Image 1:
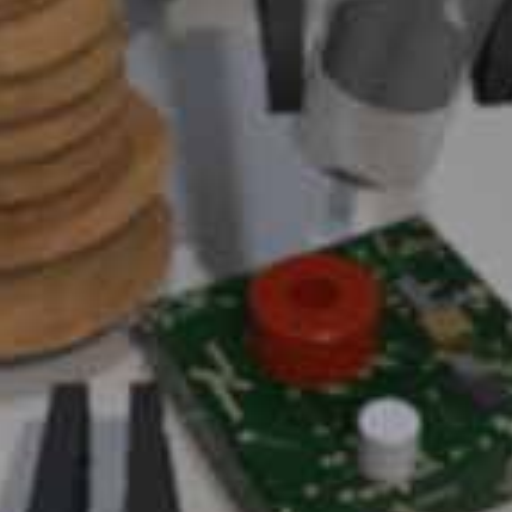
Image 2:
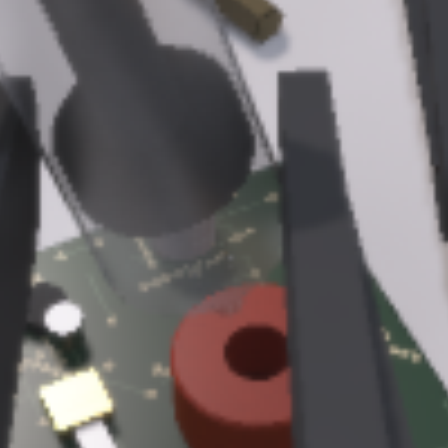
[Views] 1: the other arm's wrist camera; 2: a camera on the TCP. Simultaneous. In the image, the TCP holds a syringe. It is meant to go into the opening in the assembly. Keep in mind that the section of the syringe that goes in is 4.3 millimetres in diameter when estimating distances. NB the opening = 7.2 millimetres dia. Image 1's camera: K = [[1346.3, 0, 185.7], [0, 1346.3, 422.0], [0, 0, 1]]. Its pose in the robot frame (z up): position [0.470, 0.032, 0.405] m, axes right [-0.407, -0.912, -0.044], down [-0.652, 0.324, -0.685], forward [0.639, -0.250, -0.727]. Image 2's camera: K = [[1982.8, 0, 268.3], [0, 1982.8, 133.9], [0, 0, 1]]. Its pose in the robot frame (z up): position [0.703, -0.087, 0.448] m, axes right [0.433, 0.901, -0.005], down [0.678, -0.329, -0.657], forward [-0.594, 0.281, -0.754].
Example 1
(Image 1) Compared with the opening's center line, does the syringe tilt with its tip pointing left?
yes
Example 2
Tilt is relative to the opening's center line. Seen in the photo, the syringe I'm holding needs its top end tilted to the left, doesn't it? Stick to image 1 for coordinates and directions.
Yes
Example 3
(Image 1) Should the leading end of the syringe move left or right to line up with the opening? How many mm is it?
left, 3 mm
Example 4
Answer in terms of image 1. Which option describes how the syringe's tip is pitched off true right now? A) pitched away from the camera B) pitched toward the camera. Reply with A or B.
B
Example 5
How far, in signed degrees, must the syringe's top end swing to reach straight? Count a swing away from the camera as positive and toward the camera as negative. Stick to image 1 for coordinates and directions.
-1.6°
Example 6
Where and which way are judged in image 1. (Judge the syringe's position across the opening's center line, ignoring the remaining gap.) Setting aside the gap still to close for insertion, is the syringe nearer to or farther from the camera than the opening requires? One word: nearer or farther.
farther
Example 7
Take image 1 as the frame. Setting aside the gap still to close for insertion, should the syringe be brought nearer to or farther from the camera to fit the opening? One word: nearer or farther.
nearer
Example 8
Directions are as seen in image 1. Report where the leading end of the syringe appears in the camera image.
(337, 215)
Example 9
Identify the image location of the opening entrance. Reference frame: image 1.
(314, 293)
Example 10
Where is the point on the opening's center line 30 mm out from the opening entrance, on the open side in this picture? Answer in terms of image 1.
(320, 112)
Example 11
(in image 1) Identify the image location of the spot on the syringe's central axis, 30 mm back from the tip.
(405, 19)
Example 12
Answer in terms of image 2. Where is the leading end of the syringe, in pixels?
(227, 302)
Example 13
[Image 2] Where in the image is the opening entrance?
(258, 352)
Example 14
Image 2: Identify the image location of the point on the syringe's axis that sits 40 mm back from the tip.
(103, 30)
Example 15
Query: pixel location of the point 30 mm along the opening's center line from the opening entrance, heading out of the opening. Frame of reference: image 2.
(255, 165)
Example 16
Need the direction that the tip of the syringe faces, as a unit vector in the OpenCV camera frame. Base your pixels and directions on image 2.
[0.24, 0.63, 0.74]
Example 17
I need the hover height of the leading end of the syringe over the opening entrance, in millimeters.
12 mm
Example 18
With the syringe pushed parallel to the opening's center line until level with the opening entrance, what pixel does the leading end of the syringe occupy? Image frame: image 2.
(229, 370)
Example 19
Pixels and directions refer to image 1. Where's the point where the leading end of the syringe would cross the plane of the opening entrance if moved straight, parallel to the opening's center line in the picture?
(334, 282)
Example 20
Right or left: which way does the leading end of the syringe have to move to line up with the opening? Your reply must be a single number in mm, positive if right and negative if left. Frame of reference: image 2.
3
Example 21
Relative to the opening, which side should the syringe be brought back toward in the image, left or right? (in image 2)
Right
